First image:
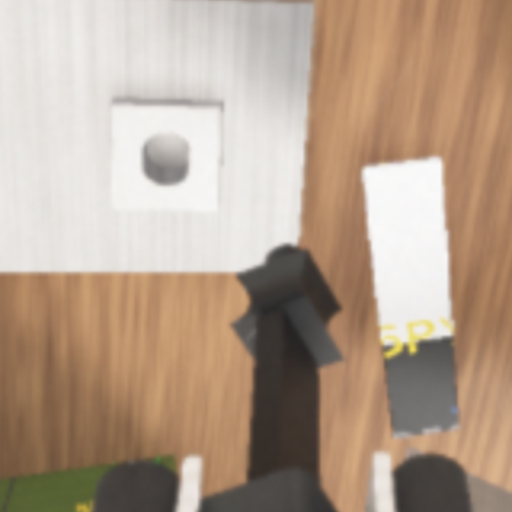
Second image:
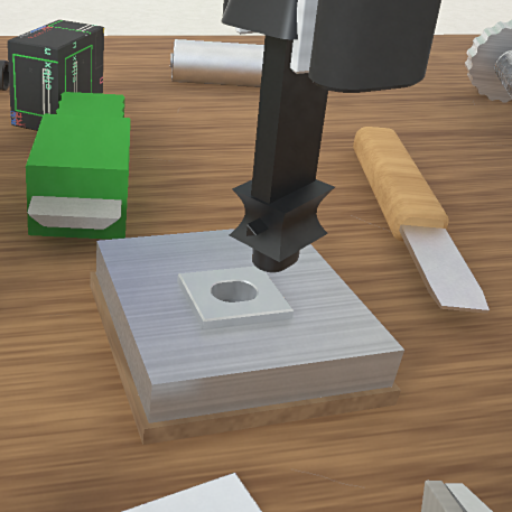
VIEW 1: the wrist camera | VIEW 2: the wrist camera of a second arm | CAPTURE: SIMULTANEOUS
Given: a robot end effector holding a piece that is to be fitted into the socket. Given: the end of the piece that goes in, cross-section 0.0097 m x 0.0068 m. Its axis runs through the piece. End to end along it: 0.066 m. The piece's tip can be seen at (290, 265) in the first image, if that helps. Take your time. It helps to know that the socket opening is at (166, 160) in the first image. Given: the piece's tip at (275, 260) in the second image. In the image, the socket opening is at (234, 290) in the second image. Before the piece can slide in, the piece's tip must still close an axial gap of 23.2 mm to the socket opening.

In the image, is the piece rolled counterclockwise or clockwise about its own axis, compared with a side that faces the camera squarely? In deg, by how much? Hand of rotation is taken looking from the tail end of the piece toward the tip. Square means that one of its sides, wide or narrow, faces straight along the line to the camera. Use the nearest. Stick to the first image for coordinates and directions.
counterclockwise, 25 deg
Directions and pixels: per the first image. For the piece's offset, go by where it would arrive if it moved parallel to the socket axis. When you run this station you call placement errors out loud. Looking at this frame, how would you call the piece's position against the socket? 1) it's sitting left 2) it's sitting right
2
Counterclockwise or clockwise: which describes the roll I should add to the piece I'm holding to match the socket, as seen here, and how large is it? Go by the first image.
Clockwise, 27°.
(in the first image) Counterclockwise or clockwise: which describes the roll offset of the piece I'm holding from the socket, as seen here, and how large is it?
Counterclockwise, 27°.
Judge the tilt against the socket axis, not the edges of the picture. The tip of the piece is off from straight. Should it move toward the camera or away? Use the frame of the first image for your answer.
away
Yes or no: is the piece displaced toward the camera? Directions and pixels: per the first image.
No
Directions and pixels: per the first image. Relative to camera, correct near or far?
Near
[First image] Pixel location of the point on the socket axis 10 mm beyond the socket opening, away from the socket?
(158, 194)
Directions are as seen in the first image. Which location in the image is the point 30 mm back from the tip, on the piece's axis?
(286, 431)
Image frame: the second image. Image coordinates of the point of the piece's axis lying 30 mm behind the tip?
(292, 109)
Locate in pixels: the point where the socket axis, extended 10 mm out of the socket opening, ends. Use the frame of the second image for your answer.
(239, 254)
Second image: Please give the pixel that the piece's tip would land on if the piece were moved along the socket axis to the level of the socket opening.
(257, 354)
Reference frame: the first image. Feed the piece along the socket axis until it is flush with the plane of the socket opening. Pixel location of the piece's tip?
(291, 180)
